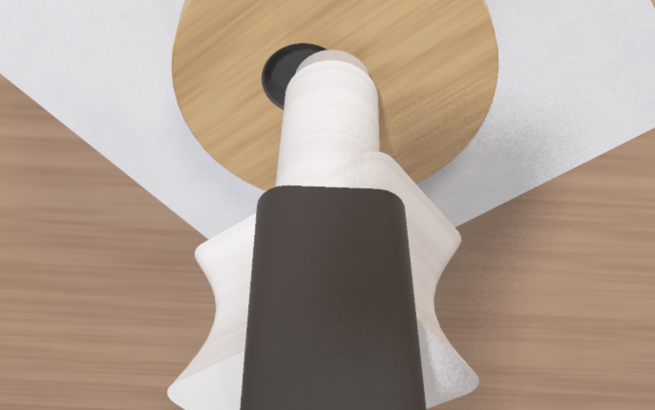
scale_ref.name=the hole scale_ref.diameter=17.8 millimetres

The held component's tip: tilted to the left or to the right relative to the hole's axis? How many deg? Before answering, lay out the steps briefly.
Tip at (332, 81)
30 mm back along its center line: (328, 171)
If it were straight, that would be at (333, 171)
The difference has a component of 5.0 px to the left
At about 5.2 px/mm, that's 5.0 / 5.2 = 1.0 mm
Its rear end leans asin(1.0 / 30) = 2° that way, so its tip points to the right
So: Right, 2°
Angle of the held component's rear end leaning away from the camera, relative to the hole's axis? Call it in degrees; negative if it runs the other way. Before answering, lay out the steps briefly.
Tip at (332, 81)
30 mm back along its center line: (328, 171)
If it were straight, that would be at (333, 171)
The difference has a component of 0.5 px nearer to the camera
At about 3.96 px/mm, that's 0.5 / 3.96 = 0.1 mm
Its rear end leans asin(0.1 / 30) = 0° that way
So: 0
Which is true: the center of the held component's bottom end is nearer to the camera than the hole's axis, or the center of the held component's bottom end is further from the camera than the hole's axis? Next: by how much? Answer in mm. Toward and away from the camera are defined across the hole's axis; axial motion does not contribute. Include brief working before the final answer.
Tip at (332, 81), hole at (303, 80)
Gap along the axis ≈ 3.0 mm
Pushed straight in, it lands at (332, 73)
Its miss has a component of 6.9 px nearer to the camera
Scale that way ≈ 3.82 px/mm
Offset = 6.9 / 3.82 = 1.8 mm
So: Nearer, 1.8 mm
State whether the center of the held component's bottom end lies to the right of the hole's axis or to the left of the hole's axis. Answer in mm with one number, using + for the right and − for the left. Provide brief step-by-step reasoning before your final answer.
Tip at (332, 81), hole at (303, 80)
Gap along the axis ≈ 3.0 mm
Pushed straight in, it lands at (332, 73)
Its miss has a component of 28.3 px to the right
Scale that way ≈ 4.5 px/mm
Offset = 28.3 / 4.5 = 6.3 mm
So: 6.3
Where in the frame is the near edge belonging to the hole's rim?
(303, 45)
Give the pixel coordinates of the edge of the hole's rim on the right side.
(343, 80)
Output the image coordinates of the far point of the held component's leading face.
(331, 111)
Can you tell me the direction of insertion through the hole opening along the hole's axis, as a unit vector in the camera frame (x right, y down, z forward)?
[0.00, -0.73, 0.69]
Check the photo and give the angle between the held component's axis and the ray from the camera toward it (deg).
34°
